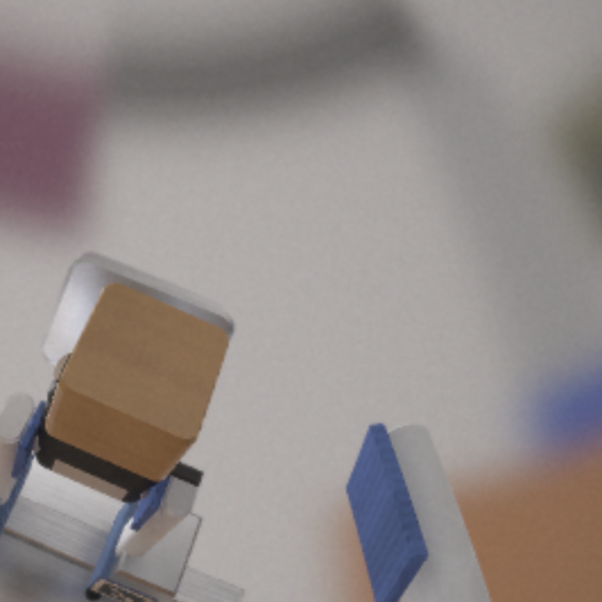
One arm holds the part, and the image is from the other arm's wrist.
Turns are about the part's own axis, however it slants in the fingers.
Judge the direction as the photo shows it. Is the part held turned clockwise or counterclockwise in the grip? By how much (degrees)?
0°
